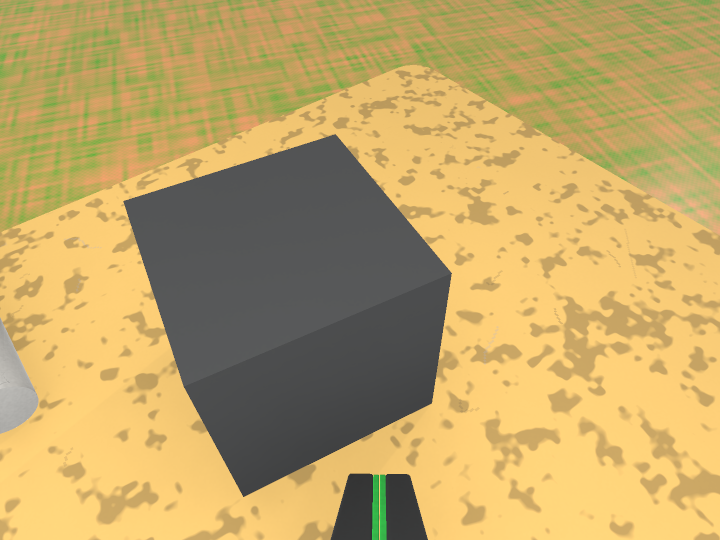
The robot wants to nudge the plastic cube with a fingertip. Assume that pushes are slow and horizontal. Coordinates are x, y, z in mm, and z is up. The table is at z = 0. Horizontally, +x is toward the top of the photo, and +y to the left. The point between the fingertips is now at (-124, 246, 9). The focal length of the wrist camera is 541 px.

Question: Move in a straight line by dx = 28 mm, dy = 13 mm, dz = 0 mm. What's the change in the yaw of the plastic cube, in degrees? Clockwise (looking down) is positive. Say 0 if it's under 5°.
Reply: 0

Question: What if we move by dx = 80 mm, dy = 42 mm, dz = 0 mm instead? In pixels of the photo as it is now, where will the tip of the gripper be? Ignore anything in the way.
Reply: (239, 246)

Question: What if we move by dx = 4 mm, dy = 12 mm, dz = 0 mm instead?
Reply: (323, 494)
